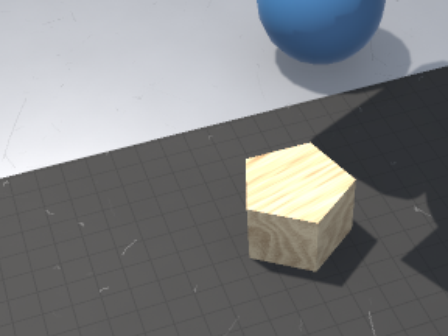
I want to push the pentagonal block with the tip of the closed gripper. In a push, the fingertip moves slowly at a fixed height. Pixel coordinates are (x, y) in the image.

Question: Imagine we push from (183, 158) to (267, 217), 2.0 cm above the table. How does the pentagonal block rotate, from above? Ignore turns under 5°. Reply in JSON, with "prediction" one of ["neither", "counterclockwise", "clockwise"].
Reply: {"prediction": "counterclockwise"}
